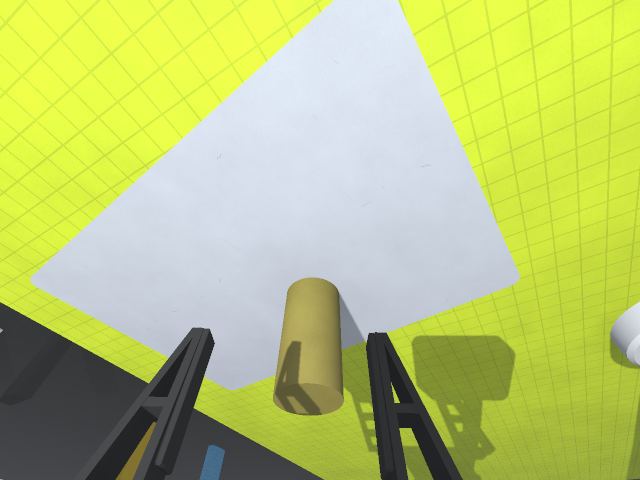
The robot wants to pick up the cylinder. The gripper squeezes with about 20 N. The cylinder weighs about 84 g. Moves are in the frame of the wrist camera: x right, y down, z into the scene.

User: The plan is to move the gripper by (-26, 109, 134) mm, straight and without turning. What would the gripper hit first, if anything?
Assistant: The cylinder

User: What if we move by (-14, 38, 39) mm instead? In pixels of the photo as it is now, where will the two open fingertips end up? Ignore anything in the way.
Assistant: (212, 389) and (324, 392)

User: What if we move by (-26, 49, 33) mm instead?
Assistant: (182, 419) and (299, 422)

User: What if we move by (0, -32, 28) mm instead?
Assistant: (235, 244) and (356, 247)

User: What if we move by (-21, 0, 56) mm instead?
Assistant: (210, 302) and (310, 304)

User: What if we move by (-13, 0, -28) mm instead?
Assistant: (123, 369) and (332, 374)

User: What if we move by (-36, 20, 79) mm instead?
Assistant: (201, 327) and (288, 329)

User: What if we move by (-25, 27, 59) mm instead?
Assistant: (205, 350) and (303, 352)

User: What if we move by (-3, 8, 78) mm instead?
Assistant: (253, 308) and (341, 310)
